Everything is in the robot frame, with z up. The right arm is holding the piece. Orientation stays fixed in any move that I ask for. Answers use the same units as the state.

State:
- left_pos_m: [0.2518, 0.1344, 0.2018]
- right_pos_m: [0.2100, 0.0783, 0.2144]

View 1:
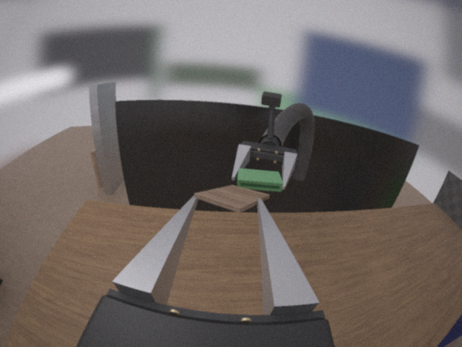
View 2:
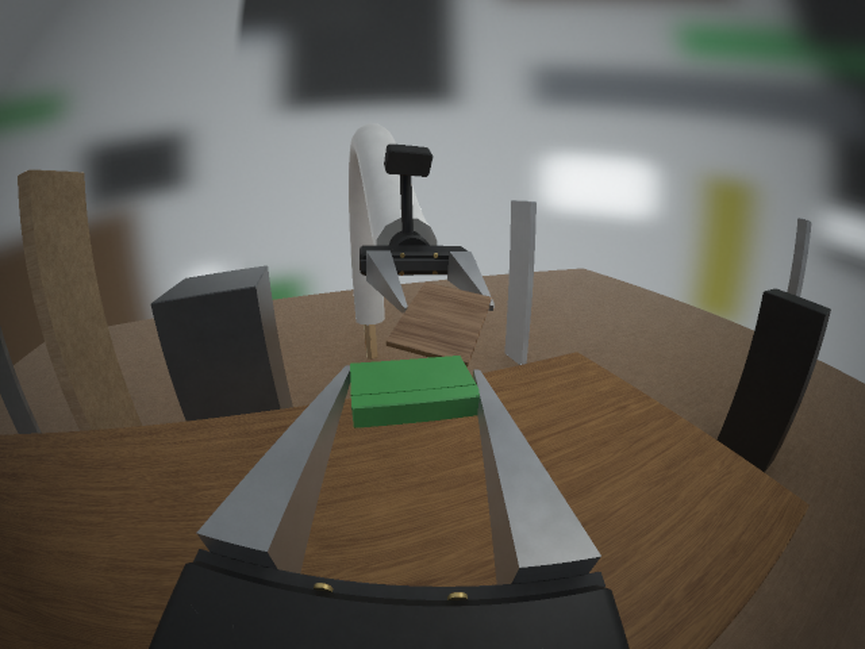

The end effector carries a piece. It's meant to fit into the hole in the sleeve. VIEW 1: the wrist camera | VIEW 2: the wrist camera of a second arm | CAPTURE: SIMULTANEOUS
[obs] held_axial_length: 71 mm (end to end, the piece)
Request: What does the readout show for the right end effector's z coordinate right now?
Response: 0.2144

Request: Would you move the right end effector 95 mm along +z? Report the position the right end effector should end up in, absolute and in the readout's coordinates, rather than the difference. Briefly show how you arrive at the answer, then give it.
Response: Now at [0.2100, 0.0783, 0.2144]
Move by [0.0000, 0.0000, 0.0950]
x: 0.2100 + 0.0000 = 0.2100
y: 0.0783 + 0.0000 = 0.0783
z: 0.2144 + 0.0950 = 0.3094
Answer: [0.2100, 0.0783, 0.3094]
